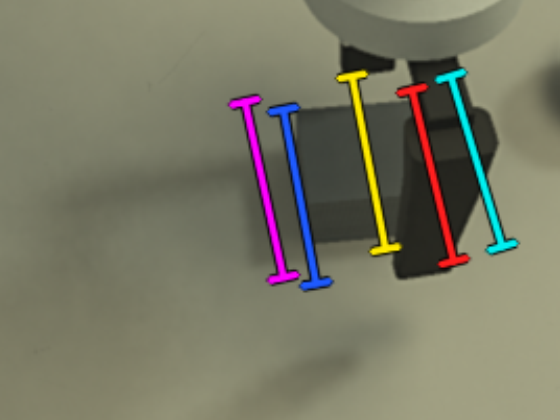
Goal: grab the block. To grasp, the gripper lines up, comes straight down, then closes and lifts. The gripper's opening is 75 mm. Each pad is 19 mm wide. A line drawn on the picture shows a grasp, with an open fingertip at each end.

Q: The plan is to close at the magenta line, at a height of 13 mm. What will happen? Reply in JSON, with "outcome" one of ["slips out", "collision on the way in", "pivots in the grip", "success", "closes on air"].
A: {"outcome": "closes on air"}
